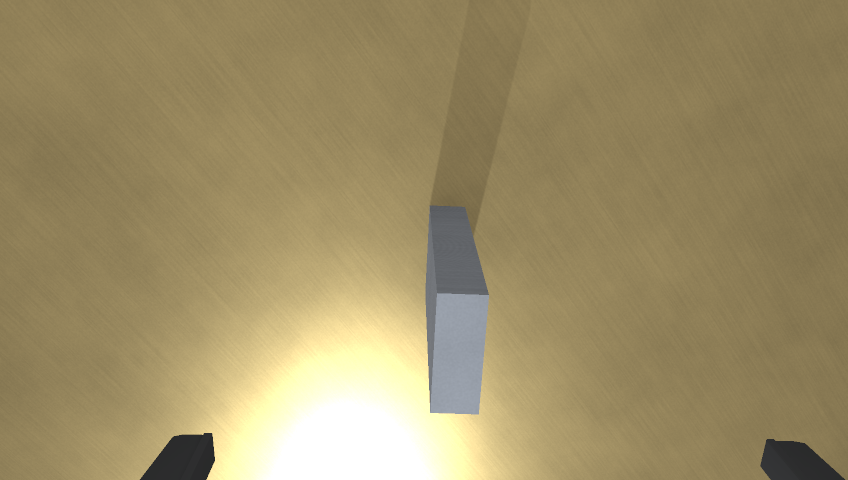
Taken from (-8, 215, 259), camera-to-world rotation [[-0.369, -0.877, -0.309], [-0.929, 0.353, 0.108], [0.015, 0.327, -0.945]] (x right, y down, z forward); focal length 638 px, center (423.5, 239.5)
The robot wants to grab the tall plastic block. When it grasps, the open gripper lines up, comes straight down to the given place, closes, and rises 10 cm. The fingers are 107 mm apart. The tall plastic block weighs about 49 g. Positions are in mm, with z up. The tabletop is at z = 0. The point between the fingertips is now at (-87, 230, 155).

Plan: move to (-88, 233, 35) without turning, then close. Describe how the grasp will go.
It's held firmly, and lifts cleanly.

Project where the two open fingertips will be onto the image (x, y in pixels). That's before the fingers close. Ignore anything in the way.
(305, 246) and (591, 251)

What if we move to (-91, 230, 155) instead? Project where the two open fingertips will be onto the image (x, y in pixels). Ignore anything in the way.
(225, 461) and (767, 467)

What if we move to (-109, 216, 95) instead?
(356, 357) and (722, 362)

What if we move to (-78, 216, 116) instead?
(298, 296) and (732, 303)

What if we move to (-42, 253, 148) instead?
(0, 273) and (575, 282)

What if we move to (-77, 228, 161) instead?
(190, 420) and (781, 427)

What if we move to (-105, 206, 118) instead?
(376, 378) and (795, 383)
